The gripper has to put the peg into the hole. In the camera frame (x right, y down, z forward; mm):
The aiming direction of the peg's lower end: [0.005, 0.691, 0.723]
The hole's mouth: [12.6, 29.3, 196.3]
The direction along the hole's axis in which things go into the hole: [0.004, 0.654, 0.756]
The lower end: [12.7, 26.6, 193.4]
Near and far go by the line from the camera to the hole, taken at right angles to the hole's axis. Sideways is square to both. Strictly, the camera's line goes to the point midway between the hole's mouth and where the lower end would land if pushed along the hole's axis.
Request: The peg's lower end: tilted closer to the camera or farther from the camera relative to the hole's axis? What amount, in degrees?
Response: closer, 2.8 deg
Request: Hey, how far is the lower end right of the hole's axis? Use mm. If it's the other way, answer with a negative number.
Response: 0
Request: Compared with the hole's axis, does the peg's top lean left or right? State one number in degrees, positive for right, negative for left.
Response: -0.4
